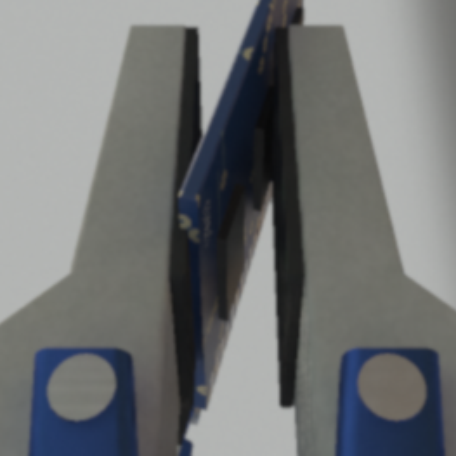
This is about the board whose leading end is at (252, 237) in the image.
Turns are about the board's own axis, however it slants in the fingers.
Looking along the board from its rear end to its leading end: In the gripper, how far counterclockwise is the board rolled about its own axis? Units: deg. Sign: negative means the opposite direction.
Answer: -15
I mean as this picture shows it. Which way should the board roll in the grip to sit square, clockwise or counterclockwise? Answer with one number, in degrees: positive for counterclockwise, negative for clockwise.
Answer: 15
